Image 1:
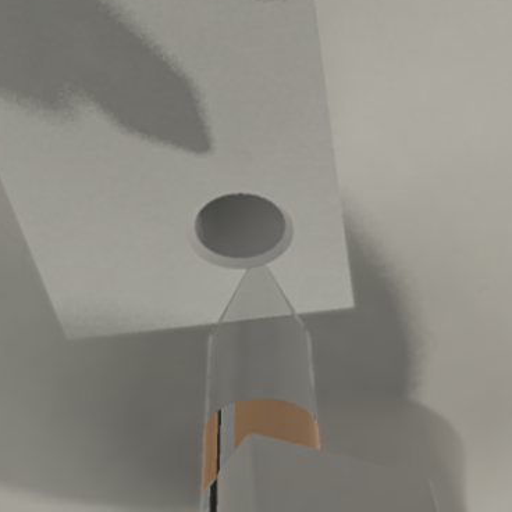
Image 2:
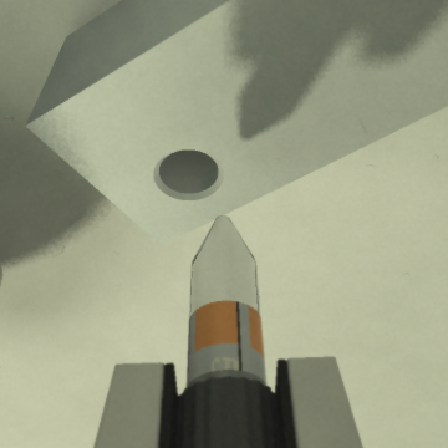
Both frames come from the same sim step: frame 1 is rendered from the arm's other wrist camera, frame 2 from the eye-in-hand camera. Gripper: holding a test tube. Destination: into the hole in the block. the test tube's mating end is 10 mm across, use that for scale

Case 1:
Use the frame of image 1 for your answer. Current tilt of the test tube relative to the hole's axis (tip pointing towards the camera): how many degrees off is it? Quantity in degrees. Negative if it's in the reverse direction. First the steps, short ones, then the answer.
Tip at [258, 271]
10 mm back along its center line: [259, 353]
If it were straight, that would be at [259, 353]
The difference has a component of 0.0 px away from the camera
At about 6.64 px/mm, that's 0.0 / 6.64 = 0.0 mm
Its rear end leans asin(0.0 / 10) = 0° that way
=> 0

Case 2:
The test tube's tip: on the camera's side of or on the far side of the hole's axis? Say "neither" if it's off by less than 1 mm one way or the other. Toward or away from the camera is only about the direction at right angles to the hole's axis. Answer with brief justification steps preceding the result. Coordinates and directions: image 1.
Image 1: tip at [258, 271], hole at [240, 232]
Image 2: tip at [222, 220], hole at [188, 175]
Let g be the gap along the axis, d the offset away from image 1's camera, and s the offset to the right in image 1
s ≈ 2.0 mm
In image 1 it looks 4.1 mm out along the axis: 0.72 g + 0.69 d - 0.01 s = 4.1
In image 2 it looks 6.1 mm across the axis (right is positive): -0.87 d + 0.5 s = 6.1
Solving: g = 11.3 mm, d = -5.9 mm
=> Camera's side
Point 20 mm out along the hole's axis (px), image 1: [239, 380]
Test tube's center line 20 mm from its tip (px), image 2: [225, 336]
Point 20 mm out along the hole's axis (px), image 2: [183, 269]
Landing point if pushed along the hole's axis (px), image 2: [221, 172]
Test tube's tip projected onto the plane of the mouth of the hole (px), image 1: [256, 196]

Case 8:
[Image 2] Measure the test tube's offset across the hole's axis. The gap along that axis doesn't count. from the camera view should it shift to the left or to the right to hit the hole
to the left

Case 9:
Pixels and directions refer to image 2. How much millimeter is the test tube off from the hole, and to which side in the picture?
6.1 mm to the right
